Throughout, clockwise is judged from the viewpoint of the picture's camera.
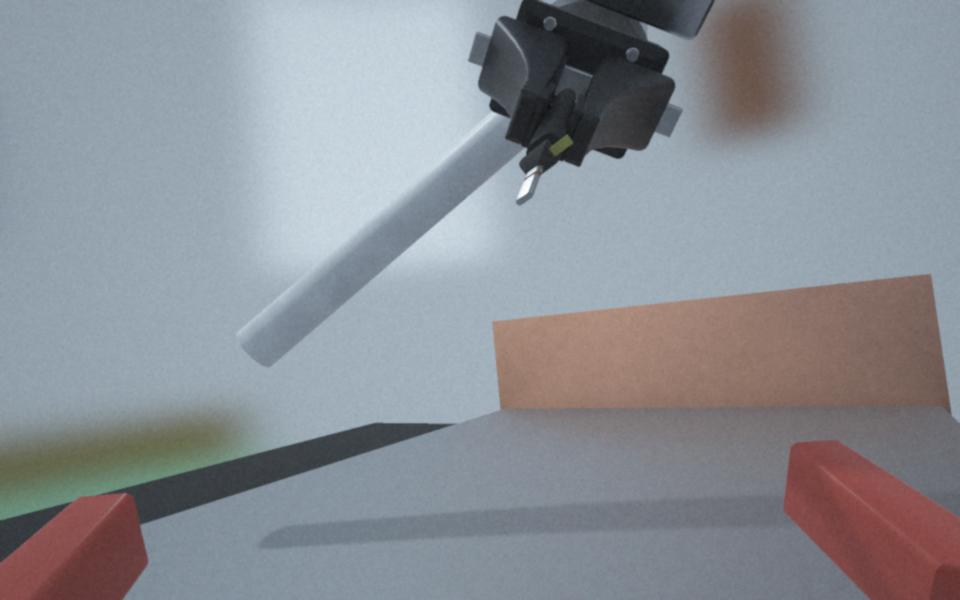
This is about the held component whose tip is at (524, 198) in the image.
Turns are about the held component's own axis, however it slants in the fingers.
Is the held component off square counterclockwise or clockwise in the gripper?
Clockwise
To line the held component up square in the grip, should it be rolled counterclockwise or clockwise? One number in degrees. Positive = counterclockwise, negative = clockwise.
32
